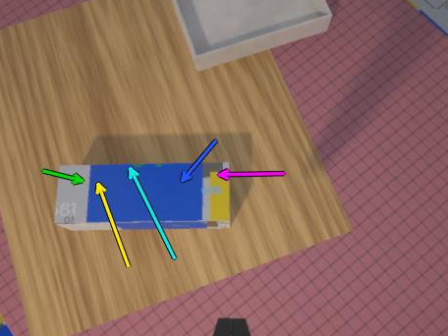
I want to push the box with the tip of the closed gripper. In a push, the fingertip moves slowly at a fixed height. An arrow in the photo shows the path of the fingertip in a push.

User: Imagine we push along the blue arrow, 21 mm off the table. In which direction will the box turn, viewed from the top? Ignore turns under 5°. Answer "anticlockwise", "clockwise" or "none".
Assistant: clockwise
